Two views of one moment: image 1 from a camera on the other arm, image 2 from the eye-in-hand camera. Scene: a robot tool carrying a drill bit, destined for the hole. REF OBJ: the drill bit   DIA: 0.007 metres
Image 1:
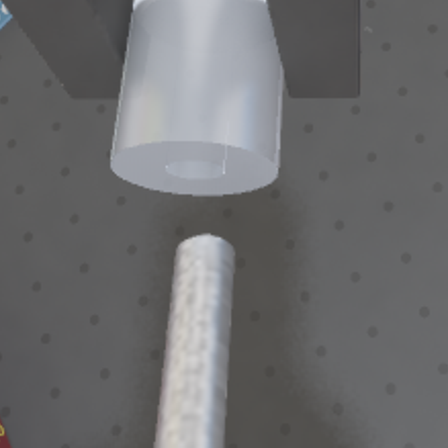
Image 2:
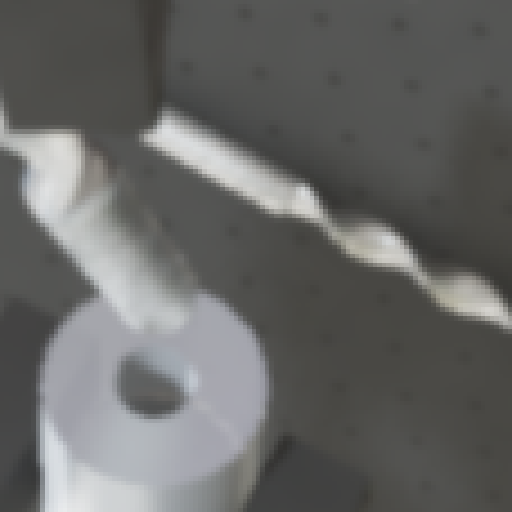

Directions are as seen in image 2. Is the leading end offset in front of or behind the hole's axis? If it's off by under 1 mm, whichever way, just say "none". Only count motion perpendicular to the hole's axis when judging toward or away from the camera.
Behind
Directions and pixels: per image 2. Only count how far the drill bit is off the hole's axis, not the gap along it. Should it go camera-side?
Yes.
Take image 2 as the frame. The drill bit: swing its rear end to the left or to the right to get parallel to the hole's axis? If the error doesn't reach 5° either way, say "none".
Right
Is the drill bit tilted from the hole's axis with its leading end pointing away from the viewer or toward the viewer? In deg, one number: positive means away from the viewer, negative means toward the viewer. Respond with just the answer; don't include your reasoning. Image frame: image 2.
15
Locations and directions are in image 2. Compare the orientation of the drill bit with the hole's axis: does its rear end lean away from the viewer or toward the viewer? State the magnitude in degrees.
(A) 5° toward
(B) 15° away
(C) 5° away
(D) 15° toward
D
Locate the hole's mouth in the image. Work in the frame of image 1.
[195, 170]
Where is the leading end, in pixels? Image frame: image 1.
[205, 248]
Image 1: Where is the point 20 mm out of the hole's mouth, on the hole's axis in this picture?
[178, 341]
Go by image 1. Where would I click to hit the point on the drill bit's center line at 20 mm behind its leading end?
[192, 410]
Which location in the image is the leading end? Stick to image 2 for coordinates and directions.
[160, 297]
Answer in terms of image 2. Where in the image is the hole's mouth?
[154, 381]
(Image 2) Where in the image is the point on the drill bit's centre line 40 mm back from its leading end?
[49, 153]
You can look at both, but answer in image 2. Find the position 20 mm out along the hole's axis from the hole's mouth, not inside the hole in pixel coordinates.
[160, 266]
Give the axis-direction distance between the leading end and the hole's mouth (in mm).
8.7 mm
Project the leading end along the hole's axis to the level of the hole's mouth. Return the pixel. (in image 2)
[158, 346]
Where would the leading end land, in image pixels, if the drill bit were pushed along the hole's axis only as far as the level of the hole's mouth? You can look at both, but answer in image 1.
[212, 178]
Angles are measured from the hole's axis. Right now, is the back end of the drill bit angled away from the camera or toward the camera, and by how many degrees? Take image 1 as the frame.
Toward the camera, 20 degrees
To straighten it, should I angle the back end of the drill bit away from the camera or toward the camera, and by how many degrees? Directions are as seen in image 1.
Away from the camera, 20 degrees
